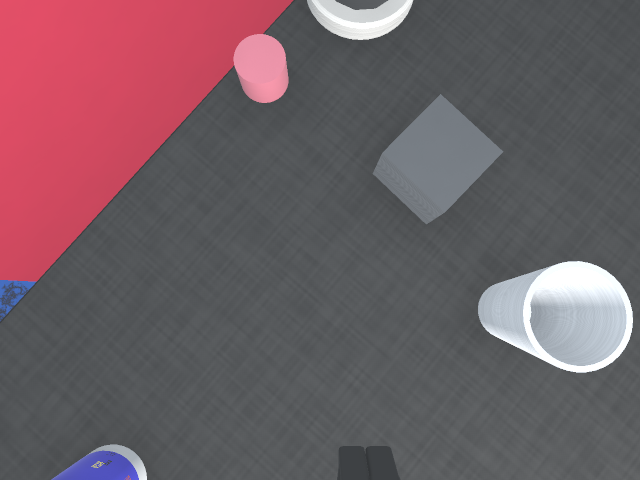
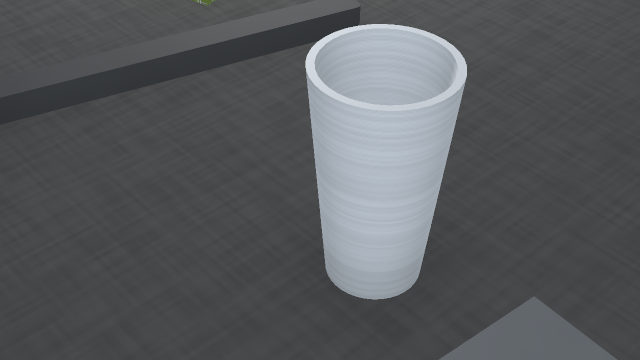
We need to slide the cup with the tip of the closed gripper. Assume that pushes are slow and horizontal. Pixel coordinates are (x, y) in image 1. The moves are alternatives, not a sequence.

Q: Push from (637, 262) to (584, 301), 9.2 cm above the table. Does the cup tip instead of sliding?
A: Yes

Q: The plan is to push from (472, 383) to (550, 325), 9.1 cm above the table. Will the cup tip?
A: Yes.
